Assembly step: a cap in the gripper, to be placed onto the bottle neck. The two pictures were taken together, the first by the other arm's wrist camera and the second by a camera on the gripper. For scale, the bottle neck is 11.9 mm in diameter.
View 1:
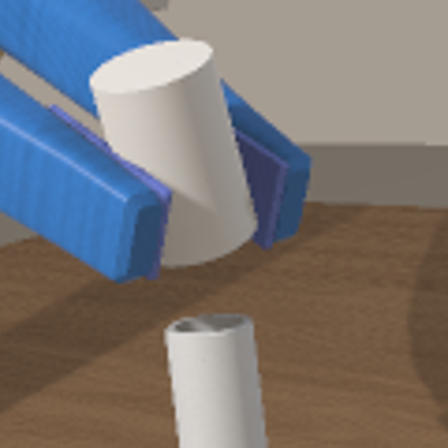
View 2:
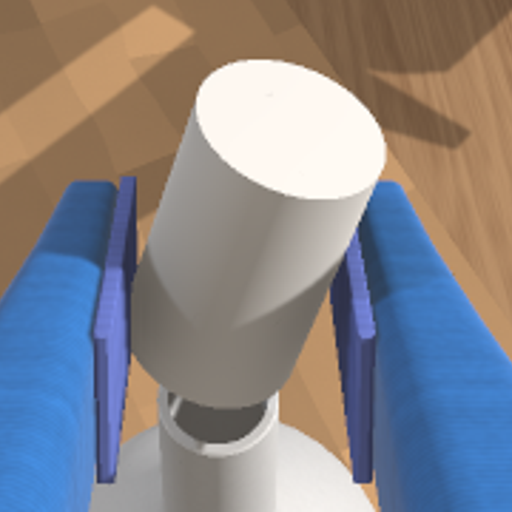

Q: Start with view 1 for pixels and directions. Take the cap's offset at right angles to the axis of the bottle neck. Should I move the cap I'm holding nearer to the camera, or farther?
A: I should move it nearer.
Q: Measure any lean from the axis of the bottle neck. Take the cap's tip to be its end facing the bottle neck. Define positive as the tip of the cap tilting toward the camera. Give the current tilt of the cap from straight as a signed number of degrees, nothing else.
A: -16
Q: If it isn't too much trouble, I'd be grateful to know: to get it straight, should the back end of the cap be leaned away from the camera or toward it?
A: Away
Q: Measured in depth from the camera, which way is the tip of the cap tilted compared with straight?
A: Away from the camera
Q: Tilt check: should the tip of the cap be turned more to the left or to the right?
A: left
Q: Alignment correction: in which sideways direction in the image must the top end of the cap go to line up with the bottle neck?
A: Right
